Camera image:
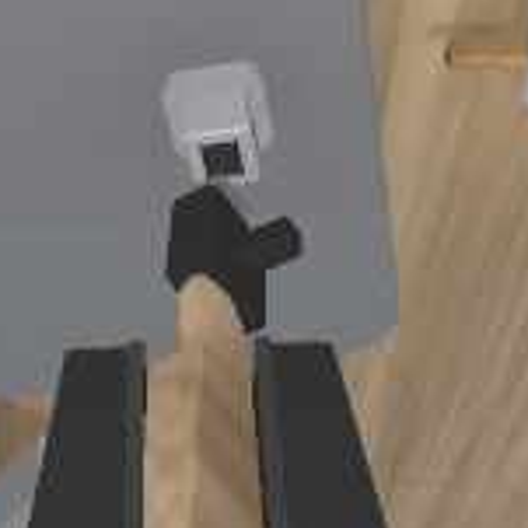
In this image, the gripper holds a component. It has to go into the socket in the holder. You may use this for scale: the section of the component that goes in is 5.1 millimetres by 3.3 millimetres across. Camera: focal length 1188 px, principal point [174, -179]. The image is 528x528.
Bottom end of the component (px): [221, 193]
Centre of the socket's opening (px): [222, 160]
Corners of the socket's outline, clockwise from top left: [201, 146], [236, 141], [243, 173], [209, 178]
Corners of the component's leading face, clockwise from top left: [196, 182], [222, 170], [247, 203], [221, 215]
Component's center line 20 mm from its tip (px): [213, 343]
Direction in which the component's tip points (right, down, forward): [0.08, -0.41, 0.91]
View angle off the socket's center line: 51°
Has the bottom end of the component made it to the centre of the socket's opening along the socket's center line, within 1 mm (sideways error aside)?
No
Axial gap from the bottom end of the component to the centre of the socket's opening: 8 mm
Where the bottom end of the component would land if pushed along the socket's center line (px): [216, 134]
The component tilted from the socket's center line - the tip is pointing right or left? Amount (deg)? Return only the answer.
6° right
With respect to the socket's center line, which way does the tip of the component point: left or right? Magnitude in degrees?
6° right
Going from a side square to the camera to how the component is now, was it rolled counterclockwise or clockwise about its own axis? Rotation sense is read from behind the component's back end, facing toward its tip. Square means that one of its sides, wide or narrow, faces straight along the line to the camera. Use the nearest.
Counterclockwise
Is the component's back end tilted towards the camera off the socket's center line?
Yes
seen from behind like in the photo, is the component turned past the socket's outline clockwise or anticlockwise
anticlockwise
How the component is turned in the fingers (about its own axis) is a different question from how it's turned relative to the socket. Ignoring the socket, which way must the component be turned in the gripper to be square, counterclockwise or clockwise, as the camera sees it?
It must be turned clockwise in the gripper.
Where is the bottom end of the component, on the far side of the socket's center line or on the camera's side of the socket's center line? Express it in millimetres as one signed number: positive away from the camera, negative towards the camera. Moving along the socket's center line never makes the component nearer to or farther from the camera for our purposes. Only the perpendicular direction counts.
-5
